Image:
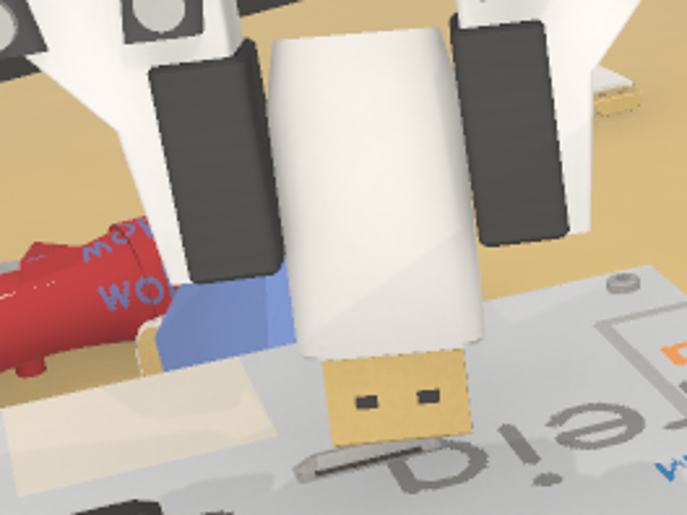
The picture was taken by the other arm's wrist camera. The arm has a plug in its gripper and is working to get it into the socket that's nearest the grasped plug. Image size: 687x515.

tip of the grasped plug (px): (403, 436)
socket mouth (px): (368, 454)
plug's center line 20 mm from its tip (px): (380, 239)
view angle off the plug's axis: 78°
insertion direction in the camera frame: [0.09, 0.87, 0.48]
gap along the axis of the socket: 2 mm
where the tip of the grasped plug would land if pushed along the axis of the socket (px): (406, 454)

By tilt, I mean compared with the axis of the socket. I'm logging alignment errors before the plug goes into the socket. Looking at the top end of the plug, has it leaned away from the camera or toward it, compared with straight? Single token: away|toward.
away

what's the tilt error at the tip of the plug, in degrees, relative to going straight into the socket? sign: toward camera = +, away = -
+13°

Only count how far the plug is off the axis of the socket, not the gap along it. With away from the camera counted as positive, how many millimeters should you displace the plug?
1 mm

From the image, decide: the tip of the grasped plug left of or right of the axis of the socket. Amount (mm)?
right, 4 mm

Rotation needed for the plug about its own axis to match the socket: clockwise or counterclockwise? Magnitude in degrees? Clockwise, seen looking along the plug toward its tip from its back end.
counterclockwise, 15°
